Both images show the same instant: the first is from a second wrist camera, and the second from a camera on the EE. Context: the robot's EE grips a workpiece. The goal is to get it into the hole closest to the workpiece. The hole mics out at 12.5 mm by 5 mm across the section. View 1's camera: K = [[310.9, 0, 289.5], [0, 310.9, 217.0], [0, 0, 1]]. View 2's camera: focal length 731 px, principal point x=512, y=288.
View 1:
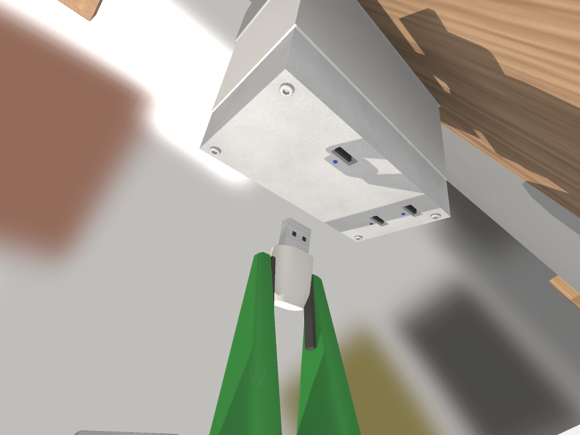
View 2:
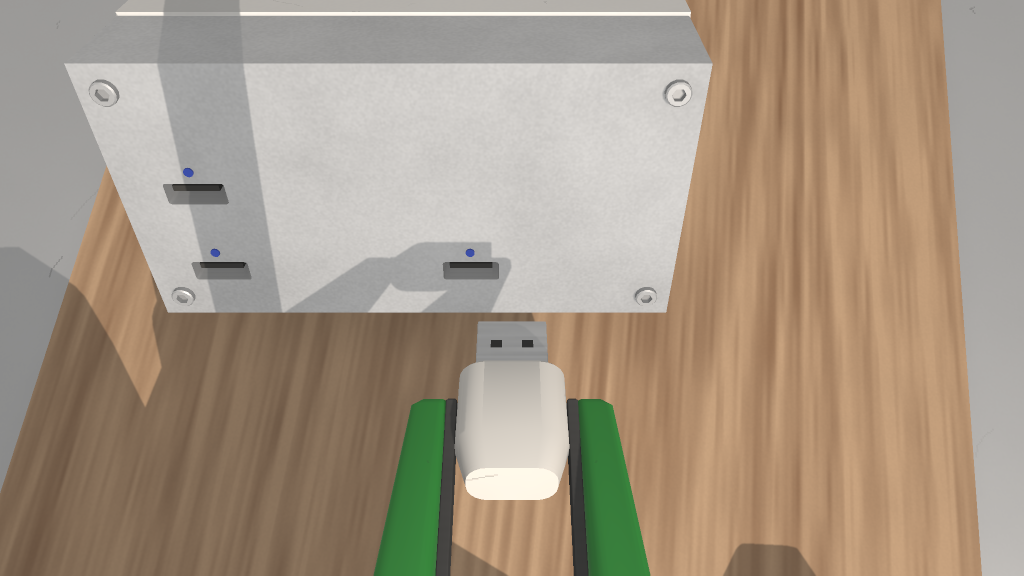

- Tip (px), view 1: x=297, y=224
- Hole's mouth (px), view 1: x=344, y=156
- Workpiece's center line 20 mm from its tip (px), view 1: x=290, y=272
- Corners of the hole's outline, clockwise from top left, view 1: x=330, y=151, x=339, y=146, x=358, y=161, x=349, y=166
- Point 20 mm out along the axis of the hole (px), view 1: x=341, y=195
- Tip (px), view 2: x=512, y=329
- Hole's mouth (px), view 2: x=471, y=270
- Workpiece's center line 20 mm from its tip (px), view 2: x=512, y=418
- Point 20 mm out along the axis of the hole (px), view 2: x=466, y=333
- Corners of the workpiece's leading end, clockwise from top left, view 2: x=477, y=320, x=546, y=320, x=545, y=338, x=478, y=338
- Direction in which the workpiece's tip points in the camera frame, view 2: [0.00, -0.65, 0.76]
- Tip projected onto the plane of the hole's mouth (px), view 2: x=512, y=219
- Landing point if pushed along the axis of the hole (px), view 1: x=306, y=158

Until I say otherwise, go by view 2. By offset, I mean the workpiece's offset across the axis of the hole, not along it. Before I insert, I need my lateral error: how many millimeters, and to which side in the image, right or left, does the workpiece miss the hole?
9 mm, right

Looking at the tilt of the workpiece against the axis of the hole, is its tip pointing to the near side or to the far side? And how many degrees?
0 degrees

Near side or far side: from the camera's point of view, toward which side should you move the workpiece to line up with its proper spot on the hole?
Far side

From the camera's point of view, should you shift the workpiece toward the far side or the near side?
The far side

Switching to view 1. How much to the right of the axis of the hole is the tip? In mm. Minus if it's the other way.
-16

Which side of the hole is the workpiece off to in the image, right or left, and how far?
Left, 16 mm
